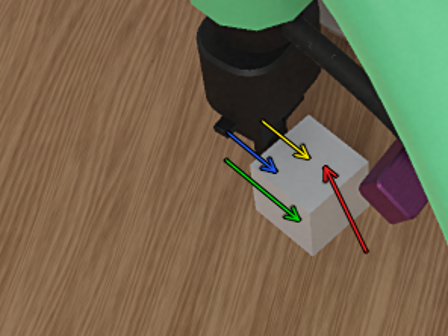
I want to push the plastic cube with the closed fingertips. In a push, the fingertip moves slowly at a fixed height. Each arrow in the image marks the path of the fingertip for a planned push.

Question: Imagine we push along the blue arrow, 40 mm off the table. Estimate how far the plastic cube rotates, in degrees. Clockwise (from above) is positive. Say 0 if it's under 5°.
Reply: -14
